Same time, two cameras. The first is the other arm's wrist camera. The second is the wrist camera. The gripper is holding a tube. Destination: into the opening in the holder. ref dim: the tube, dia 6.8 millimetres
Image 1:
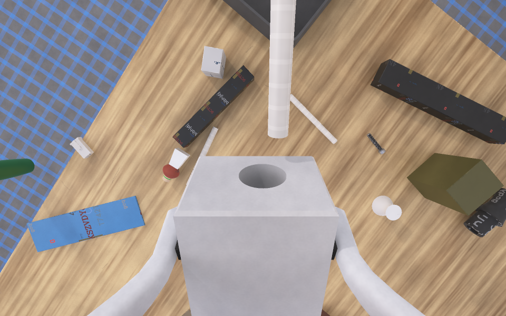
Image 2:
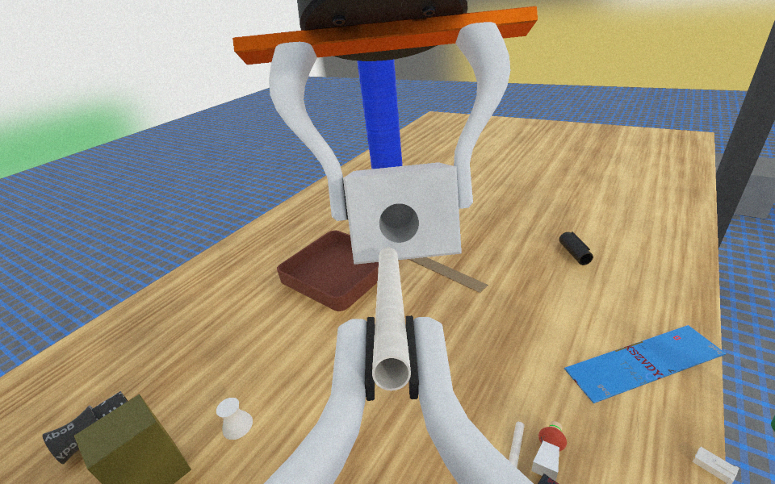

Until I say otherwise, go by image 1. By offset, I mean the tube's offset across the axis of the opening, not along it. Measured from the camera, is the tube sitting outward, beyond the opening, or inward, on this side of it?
Outward
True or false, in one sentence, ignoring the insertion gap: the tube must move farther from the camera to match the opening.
False, it must not move farther from the camera.
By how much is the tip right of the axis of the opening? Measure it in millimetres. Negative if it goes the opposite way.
+4.6
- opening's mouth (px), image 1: (262, 175)
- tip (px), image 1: (277, 134)
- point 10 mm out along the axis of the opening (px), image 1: (262, 146)
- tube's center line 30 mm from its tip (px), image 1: (281, 35)
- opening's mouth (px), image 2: (399, 223)
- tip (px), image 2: (388, 256)
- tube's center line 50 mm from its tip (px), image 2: (389, 308)
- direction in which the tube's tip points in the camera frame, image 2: [-0.02, -0.24, 0.97]
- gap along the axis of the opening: 10.0 mm
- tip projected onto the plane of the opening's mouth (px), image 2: (388, 249)
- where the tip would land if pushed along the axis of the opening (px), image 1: (276, 160)
